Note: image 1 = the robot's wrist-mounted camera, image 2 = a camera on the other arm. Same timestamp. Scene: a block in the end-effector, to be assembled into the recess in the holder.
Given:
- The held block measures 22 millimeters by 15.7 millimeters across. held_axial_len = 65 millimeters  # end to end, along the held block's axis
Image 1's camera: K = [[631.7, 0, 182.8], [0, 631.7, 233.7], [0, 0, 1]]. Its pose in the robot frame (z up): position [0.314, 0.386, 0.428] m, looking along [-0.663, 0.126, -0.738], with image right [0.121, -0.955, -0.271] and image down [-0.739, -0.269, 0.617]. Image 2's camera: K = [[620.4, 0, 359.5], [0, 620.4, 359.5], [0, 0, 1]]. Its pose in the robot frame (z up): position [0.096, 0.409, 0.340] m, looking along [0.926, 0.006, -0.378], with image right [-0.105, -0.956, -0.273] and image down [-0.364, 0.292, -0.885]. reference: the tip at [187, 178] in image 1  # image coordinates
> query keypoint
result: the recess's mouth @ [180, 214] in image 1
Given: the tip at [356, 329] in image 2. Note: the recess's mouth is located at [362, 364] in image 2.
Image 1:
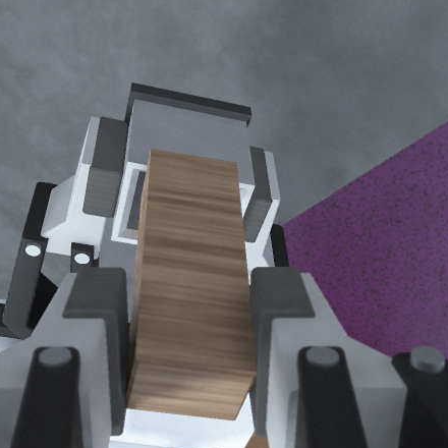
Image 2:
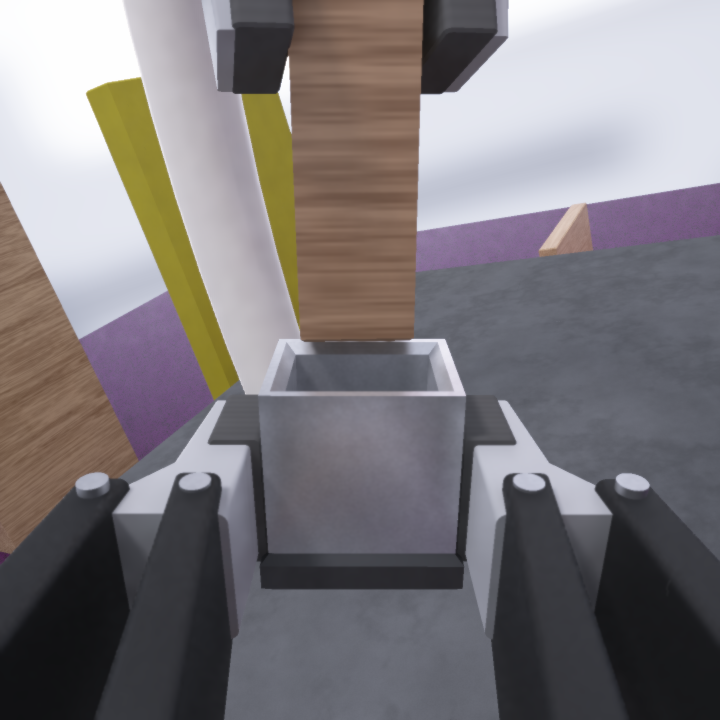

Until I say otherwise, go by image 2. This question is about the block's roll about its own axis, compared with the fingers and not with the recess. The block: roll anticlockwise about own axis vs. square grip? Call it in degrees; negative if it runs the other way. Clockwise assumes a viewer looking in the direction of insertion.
-12

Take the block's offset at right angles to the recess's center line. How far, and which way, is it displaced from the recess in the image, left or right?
1.1 mm left

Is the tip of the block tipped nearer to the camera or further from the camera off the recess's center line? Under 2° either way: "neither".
neither

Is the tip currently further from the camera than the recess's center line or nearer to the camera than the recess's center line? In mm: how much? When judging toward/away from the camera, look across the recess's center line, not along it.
further, 13.9 mm

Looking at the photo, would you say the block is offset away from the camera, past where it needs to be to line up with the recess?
Yes

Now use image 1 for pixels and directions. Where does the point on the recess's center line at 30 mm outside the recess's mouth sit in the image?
[180, 294]

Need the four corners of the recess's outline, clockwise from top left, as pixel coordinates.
[139, 175], [237, 193], [217, 248], [125, 233]

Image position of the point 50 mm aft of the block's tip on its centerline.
[188, 328]

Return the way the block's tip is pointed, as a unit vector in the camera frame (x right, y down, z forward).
[0.00, -0.67, 0.74]

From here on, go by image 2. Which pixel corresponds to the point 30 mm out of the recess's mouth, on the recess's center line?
[362, 198]

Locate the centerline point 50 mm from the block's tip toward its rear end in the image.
[354, 60]

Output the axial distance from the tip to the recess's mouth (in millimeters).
2.1 mm

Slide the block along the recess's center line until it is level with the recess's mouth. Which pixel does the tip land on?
[356, 339]

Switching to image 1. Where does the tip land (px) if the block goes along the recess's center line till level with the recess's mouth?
[187, 173]
